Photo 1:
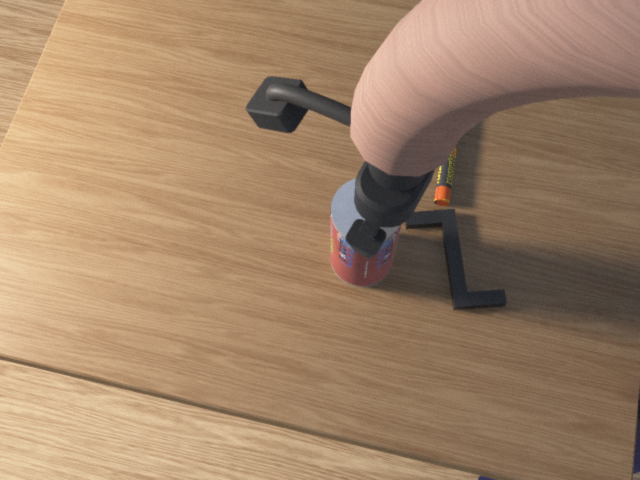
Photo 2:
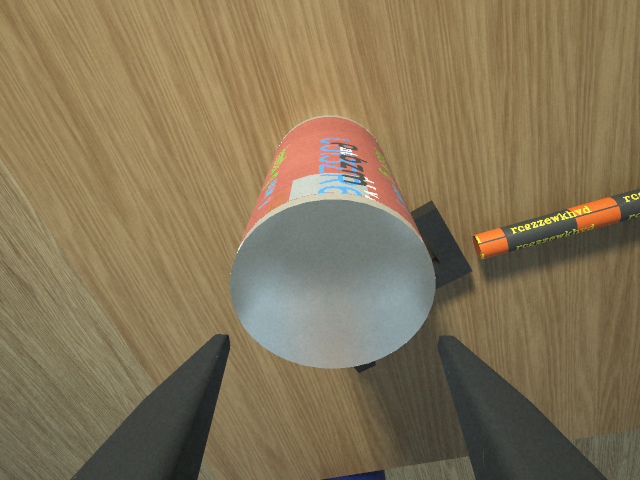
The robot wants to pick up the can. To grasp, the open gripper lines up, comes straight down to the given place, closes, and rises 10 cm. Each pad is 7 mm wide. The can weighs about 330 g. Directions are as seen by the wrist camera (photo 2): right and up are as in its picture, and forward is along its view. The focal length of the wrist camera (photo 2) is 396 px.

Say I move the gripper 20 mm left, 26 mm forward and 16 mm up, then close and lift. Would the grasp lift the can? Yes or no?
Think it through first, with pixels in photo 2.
Open fingertips: (194, 286) and (370, 286)
Their height above the table: 91 mm
Way in: a finger hits the can at (388, 333).
Answer: No

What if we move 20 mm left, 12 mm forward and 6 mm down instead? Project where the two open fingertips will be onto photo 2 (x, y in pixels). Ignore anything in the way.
(183, 348) and (375, 349)

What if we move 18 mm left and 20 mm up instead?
(177, 283) and (385, 284)
